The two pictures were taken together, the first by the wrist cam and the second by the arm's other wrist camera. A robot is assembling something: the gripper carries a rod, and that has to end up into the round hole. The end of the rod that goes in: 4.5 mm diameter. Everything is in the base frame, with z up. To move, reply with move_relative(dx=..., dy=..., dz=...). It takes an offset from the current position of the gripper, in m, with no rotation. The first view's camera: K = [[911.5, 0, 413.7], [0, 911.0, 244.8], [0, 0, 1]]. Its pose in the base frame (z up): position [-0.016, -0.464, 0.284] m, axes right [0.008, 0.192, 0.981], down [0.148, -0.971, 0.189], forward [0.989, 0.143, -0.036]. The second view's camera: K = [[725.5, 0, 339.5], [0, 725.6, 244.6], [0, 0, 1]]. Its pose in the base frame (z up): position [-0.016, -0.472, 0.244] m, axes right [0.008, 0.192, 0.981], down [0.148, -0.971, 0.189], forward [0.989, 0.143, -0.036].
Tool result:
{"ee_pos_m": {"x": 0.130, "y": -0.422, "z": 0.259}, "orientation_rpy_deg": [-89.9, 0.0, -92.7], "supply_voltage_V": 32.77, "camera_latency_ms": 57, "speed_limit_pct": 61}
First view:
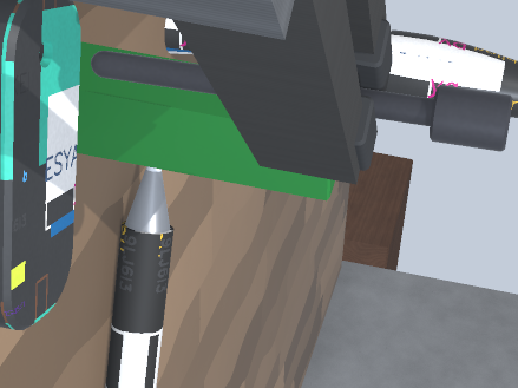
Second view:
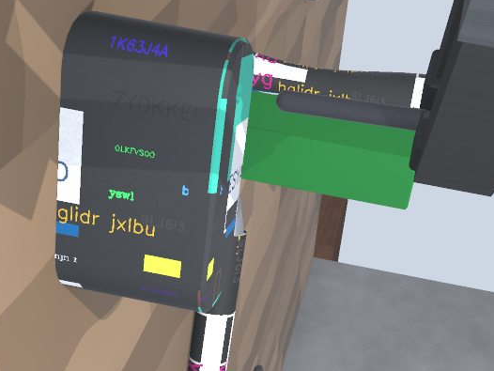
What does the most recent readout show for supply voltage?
32.77 V
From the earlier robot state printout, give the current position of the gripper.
{"x": 0.130, "y": -0.422, "z": 0.259}
